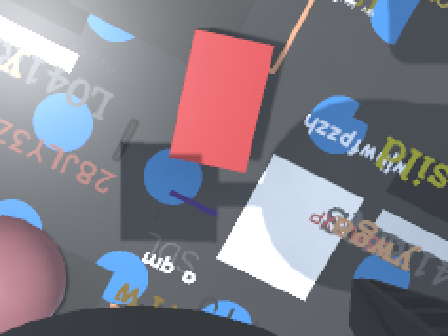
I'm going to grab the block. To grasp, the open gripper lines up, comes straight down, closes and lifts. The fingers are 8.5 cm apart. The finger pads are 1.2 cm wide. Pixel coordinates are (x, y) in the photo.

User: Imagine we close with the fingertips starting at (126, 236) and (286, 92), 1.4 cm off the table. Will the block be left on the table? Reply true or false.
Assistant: true
